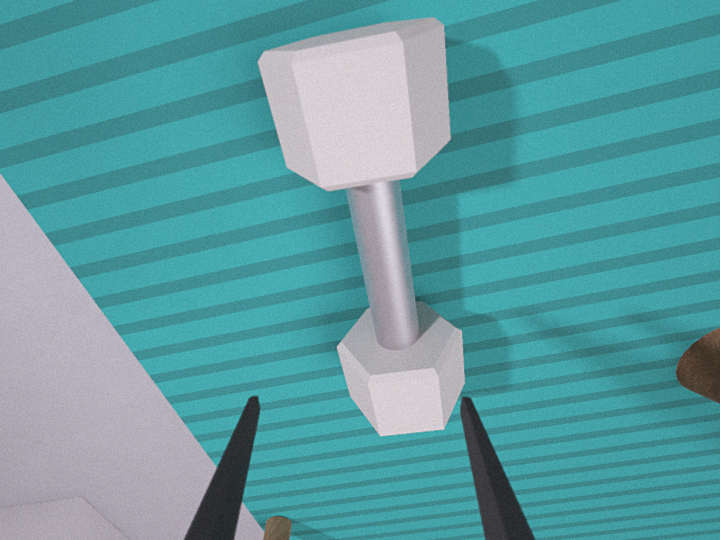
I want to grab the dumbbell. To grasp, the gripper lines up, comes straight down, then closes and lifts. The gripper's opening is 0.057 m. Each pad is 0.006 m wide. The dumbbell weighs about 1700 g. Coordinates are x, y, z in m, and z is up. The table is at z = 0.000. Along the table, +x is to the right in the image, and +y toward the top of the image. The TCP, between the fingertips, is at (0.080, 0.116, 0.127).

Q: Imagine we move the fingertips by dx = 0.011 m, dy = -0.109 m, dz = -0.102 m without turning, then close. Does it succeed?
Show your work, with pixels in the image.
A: Open fingertips: (332, 387) and (423, 387)
Their height above the table: 0.025 m
Way in: a finger hits the dumbbell at (431, 428).
Answer: No
